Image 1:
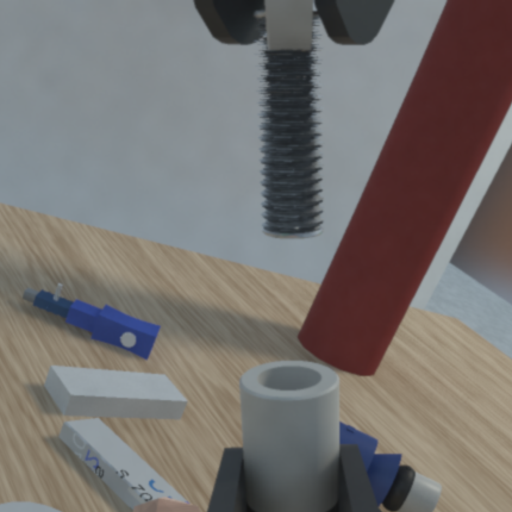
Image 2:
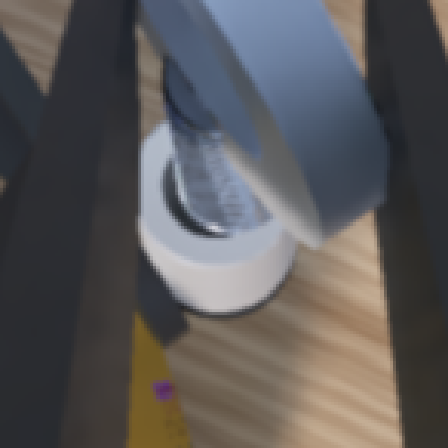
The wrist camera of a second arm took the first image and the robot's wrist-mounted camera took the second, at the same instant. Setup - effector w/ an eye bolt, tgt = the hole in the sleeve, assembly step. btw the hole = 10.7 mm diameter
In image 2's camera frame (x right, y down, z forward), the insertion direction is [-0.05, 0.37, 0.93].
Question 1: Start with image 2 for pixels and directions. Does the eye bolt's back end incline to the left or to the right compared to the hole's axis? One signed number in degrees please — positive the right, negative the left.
0
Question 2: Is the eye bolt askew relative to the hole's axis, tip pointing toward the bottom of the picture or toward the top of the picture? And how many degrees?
0°
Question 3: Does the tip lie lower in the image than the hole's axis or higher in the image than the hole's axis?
lower
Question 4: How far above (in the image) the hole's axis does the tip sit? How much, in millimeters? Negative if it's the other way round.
-5
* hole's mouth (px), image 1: (289, 377)
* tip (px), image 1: (293, 232)
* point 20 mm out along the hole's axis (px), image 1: (286, 256)
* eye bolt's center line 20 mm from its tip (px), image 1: (290, 94)
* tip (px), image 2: (234, 178)
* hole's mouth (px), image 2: (216, 183)
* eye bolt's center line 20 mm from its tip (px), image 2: (231, 112)
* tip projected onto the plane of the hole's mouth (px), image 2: (237, 236)
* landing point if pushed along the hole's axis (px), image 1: (296, 365)
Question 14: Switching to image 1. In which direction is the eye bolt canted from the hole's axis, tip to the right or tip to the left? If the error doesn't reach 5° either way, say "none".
none
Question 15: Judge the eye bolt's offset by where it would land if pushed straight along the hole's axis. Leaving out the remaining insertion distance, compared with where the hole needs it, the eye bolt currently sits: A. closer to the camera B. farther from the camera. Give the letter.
B
